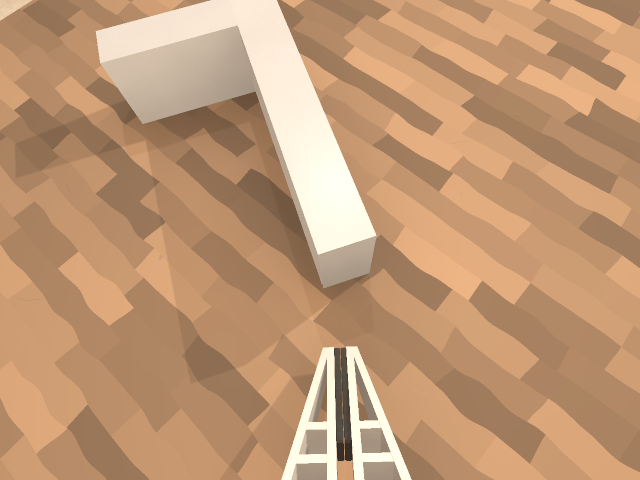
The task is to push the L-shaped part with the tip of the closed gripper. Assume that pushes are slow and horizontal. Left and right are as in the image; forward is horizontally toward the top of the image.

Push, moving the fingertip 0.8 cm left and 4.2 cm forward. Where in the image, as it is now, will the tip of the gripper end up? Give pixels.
(316, 239)

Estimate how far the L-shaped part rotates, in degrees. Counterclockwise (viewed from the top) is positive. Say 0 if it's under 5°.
0

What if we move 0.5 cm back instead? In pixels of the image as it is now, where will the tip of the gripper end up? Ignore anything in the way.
(340, 372)
